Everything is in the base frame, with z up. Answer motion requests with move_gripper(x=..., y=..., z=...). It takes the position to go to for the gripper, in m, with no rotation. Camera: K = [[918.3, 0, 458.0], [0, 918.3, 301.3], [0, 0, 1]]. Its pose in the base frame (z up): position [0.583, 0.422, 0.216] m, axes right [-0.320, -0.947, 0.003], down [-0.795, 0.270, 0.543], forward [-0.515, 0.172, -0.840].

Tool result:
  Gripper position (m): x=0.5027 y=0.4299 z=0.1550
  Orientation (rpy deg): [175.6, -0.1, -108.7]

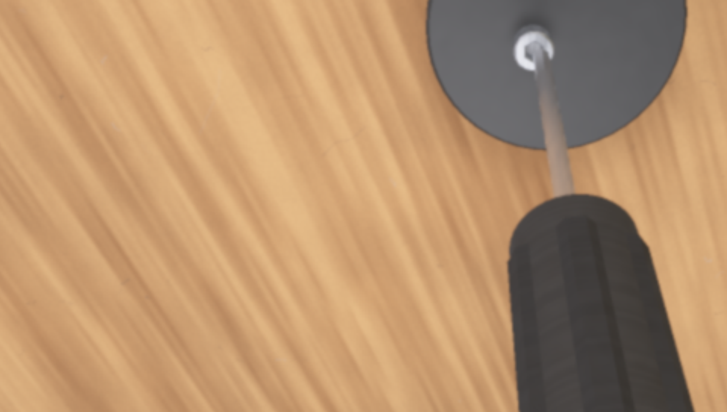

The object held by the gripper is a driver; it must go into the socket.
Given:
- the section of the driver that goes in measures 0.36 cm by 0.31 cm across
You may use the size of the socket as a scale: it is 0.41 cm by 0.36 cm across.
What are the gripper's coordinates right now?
x=0.5027 y=0.4299 z=0.1550

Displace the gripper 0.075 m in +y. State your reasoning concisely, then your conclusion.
Now at x=0.5027 y=0.4299 z=0.1550
Move by x=0.0000 y=0.0750 z=0.0000
x: 0.5027 + 0.0000 = 0.5027
y: 0.4299 + 0.0750 = 0.5049
z: 0.1550 + 0.0000 = 0.1550
=> move_gripper(x=0.5027, y=0.5049, z=0.1550)

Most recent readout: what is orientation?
[175.6, -0.1, -108.7]

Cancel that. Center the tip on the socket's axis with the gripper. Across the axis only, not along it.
move_gripper(x=0.5029, y=0.4311, z=0.1550)
